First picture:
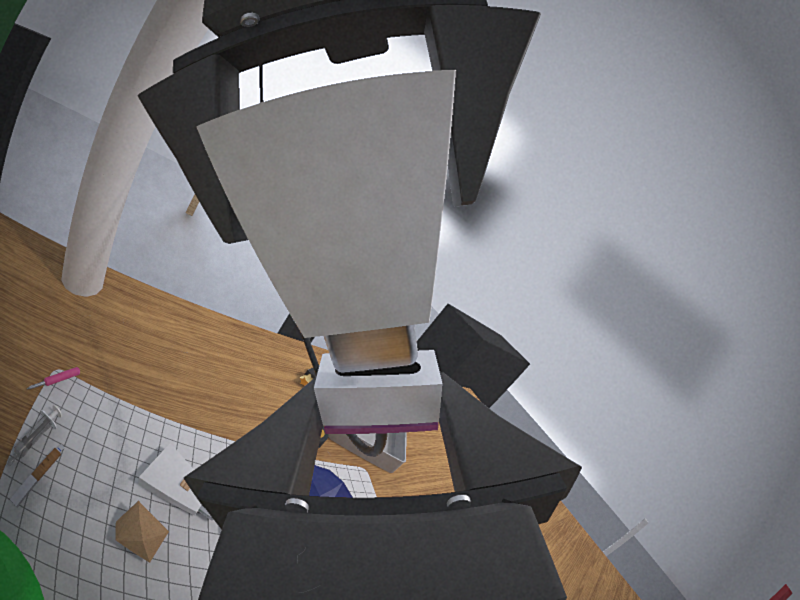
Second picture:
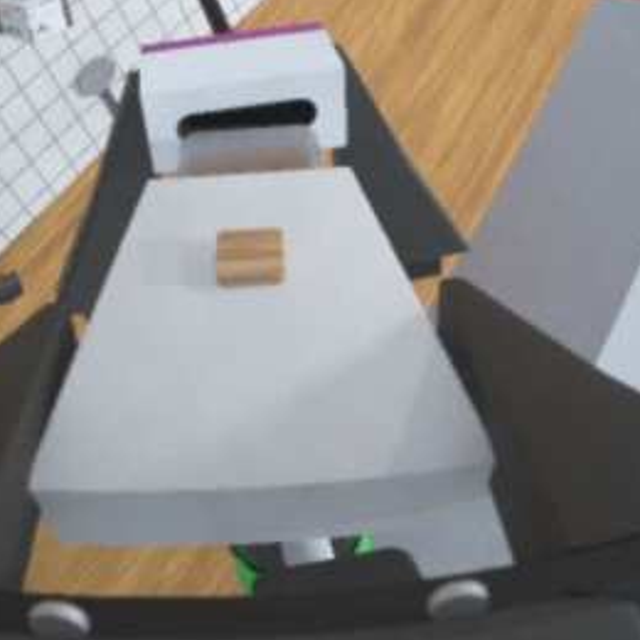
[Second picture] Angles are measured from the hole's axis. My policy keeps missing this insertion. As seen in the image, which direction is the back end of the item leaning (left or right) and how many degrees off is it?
Left, 7 degrees

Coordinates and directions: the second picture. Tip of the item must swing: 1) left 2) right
1

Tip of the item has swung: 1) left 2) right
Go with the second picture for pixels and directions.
2

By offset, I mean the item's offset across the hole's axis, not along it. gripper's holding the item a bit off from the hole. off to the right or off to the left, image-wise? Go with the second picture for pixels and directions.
to the left

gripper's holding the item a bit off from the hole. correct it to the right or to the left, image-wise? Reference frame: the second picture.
to the right

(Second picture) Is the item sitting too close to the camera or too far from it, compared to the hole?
Too far

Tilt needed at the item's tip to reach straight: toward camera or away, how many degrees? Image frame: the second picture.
Away, 4°

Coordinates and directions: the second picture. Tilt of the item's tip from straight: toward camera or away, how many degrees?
Toward, 4°

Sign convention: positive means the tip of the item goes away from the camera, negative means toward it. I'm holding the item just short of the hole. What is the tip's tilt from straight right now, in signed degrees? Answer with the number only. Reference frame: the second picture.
-4
